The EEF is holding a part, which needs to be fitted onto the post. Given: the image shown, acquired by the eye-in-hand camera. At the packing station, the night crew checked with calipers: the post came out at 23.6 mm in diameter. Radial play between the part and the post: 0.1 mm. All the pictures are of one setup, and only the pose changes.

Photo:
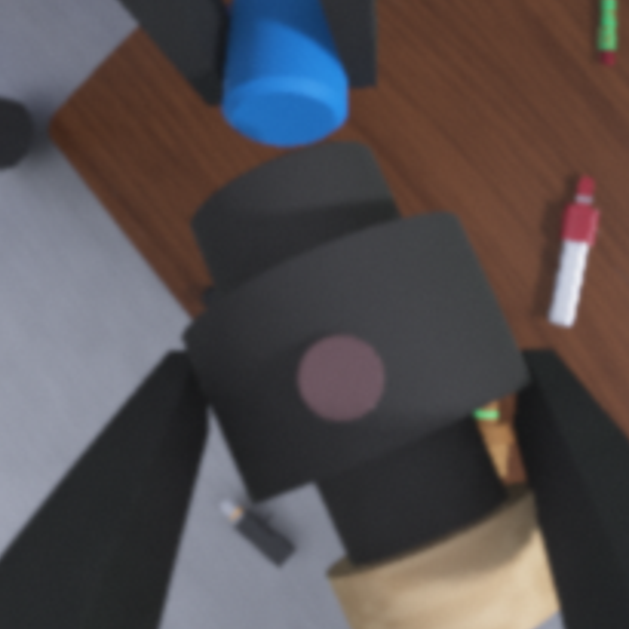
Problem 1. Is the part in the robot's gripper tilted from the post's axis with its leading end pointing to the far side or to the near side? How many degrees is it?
7° to the near side

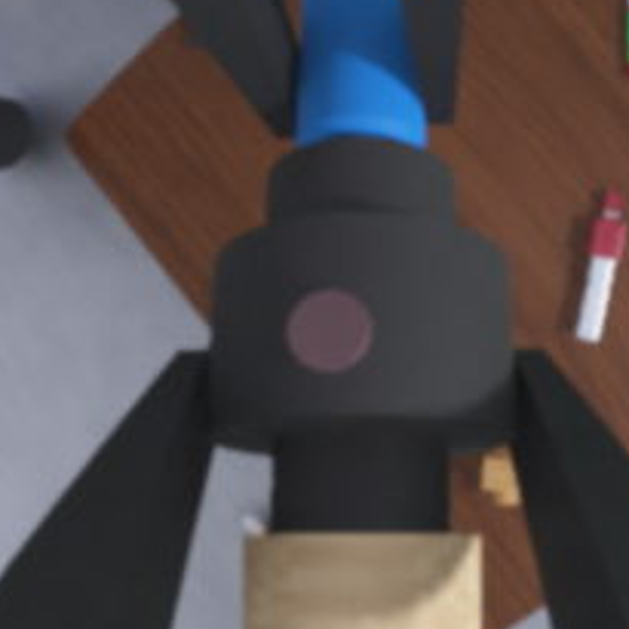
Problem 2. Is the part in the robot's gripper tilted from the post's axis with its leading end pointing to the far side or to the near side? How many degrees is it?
0°
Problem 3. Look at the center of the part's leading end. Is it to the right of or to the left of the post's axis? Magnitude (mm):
0 mm

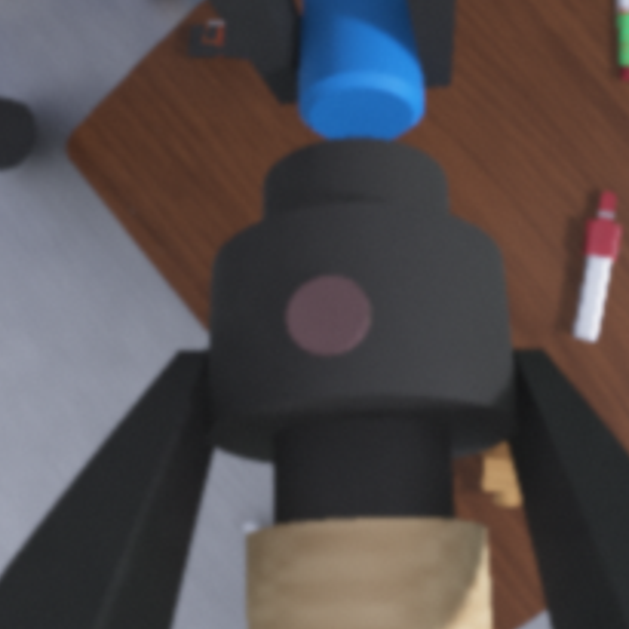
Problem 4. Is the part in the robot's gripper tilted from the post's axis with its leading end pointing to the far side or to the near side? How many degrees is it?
3° to the far side
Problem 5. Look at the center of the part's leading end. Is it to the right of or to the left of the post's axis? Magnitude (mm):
1 mm left

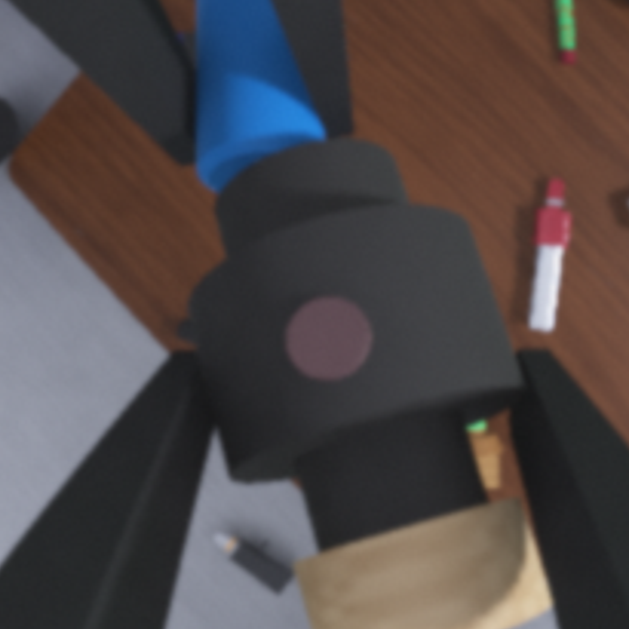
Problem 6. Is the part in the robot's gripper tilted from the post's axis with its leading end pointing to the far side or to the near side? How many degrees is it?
1° to the far side
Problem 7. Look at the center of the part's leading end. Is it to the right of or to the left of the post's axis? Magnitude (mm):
8 mm right

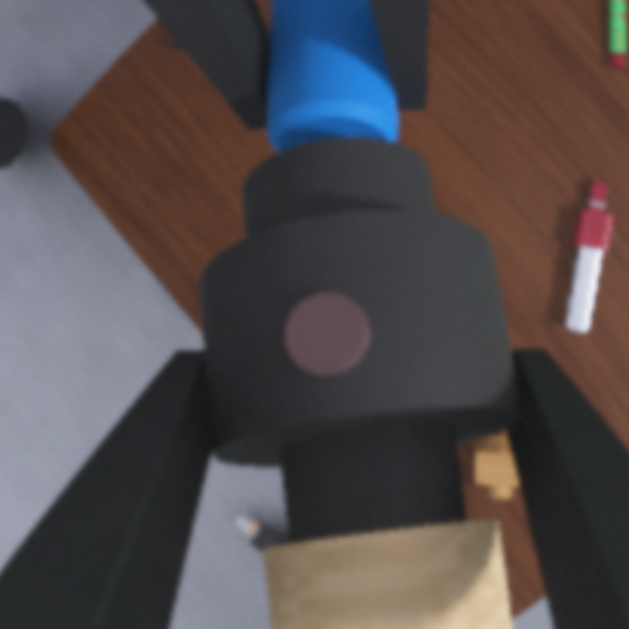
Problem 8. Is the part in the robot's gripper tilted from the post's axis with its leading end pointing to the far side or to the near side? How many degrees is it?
0°
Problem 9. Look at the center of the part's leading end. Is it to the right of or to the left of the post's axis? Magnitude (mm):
0 mm

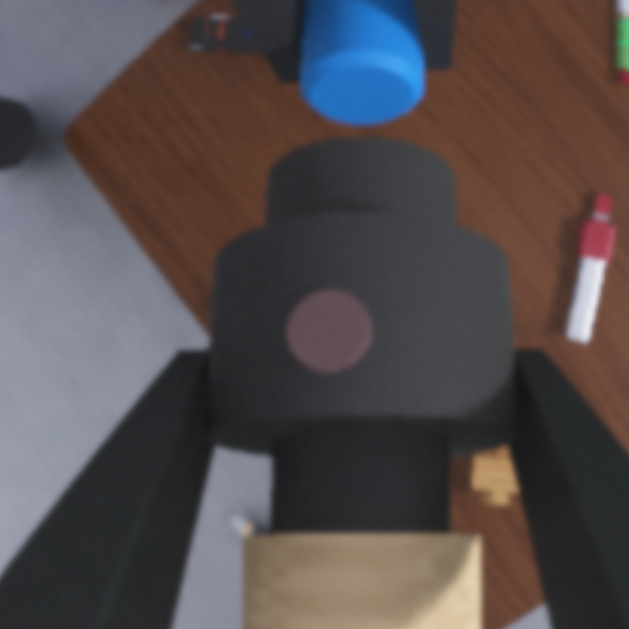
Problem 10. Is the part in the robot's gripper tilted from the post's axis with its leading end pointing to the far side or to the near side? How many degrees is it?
2° to the near side
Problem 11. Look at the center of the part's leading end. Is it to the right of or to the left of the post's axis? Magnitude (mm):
0 mm

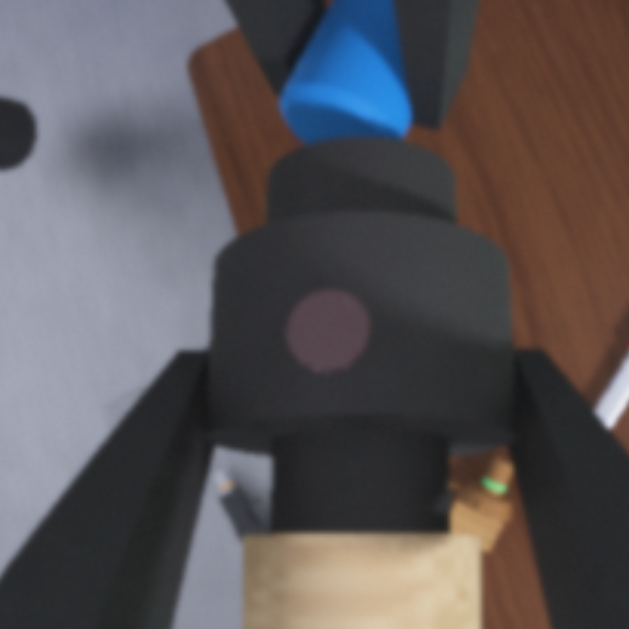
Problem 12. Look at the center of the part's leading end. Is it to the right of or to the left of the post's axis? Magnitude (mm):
8 mm right

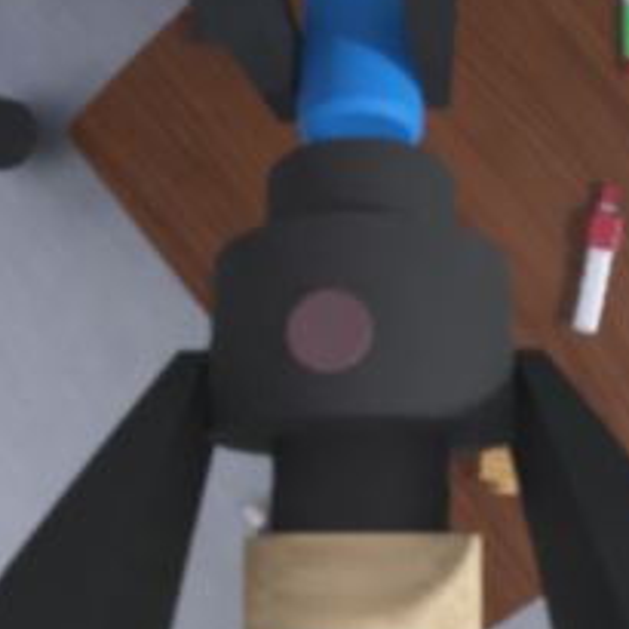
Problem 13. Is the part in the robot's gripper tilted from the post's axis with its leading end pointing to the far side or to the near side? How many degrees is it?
0°
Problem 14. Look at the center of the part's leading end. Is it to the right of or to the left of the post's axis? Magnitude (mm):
0 mm
